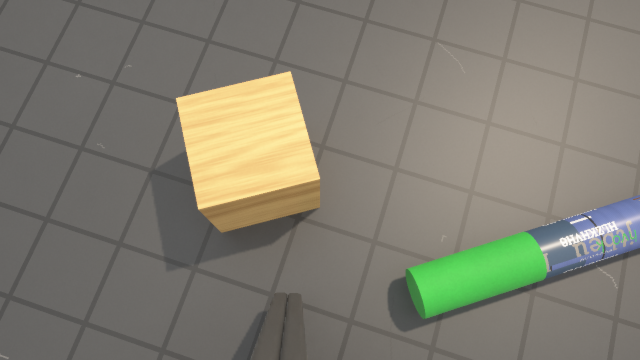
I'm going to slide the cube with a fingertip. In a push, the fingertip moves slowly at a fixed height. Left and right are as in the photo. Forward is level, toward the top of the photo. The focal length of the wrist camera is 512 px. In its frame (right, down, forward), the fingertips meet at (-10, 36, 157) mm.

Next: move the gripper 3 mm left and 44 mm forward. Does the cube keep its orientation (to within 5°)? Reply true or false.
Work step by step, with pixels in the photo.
The push goes from (287, 298) to (281, 163).
In the photo, it goes mostly up.
The center of mass is at (253, 157). Projected to the push's height, it's at (255, 163).
The push's line passes right of the center of mass.
Pushing up, right of the center of mass, turns it counterclockwise.
Answer: false
